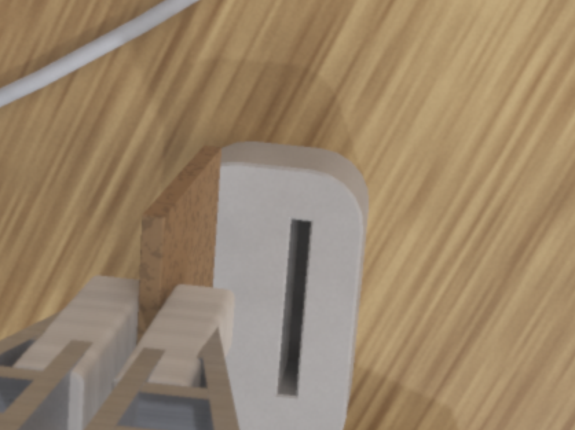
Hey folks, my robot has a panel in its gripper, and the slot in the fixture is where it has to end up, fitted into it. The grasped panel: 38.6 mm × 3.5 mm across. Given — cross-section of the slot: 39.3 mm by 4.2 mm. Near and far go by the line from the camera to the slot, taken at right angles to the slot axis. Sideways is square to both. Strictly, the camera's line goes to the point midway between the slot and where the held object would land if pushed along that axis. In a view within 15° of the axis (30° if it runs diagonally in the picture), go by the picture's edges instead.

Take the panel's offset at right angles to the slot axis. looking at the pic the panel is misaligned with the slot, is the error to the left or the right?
to the left

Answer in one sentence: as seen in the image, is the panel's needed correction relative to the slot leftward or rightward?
Its needed correction is rightward.

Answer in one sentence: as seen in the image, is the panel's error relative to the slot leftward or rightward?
Its error is leftward.

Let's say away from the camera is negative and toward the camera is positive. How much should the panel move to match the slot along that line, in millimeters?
-10.4 mm
